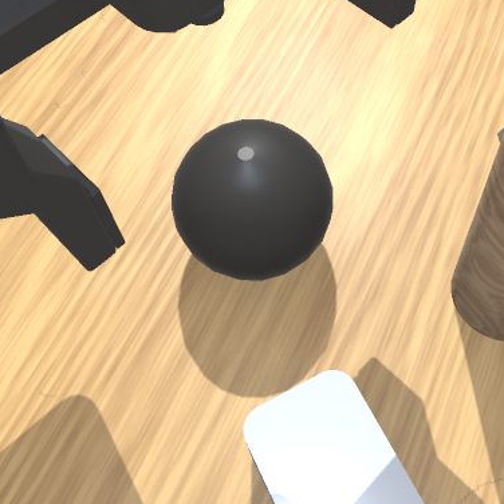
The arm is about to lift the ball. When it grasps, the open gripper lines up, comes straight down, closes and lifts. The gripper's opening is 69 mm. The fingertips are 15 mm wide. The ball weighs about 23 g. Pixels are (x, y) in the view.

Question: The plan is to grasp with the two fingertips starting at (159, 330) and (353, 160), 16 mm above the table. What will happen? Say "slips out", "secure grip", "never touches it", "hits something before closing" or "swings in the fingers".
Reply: secure grip
